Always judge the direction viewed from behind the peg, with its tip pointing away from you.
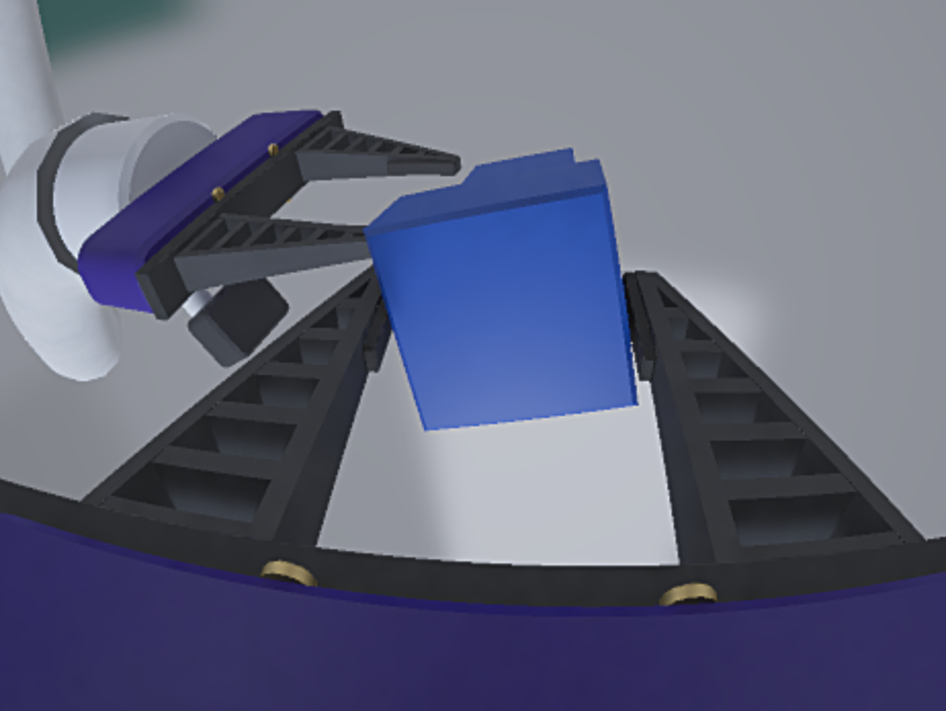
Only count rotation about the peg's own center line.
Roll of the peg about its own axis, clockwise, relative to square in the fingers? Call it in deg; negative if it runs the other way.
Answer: -12.6
